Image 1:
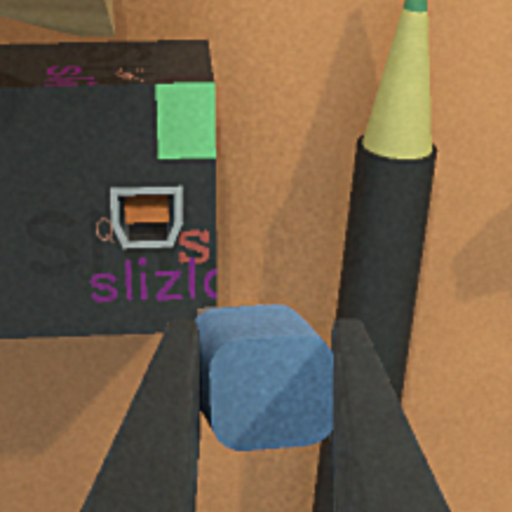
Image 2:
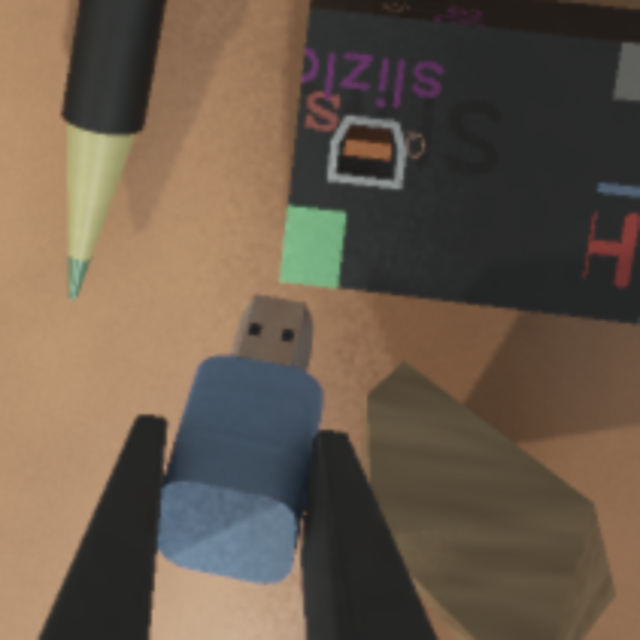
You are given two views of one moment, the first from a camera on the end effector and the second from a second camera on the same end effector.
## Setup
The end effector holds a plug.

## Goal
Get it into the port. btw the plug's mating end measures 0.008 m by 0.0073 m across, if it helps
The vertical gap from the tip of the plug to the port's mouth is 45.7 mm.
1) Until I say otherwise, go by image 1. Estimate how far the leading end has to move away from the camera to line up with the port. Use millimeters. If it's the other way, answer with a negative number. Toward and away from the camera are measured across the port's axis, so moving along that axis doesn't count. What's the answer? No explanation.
4.0

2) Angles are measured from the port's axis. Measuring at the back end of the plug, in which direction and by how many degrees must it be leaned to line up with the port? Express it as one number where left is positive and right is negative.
+6°

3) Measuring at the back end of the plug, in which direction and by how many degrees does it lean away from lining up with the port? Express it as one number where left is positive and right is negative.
-6°

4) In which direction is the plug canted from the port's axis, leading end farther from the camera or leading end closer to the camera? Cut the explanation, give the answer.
Farther

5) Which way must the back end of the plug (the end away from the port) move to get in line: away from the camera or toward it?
Away from the camera

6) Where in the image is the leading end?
[231, 335]

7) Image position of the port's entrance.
[146, 217]

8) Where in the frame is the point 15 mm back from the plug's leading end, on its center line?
[251, 362]

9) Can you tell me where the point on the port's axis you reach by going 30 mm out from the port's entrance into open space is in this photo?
[149, 310]

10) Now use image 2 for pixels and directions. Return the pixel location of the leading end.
[278, 322]

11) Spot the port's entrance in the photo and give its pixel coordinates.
[368, 151]

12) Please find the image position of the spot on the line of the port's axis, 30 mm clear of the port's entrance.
[370, 238]

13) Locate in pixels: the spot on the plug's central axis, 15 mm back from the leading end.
[253, 422]

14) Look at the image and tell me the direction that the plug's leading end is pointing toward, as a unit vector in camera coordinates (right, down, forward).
[0.20, -0.49, 0.85]

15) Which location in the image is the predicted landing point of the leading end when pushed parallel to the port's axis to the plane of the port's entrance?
[294, 173]

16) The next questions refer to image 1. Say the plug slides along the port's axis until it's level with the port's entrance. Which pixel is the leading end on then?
[213, 188]
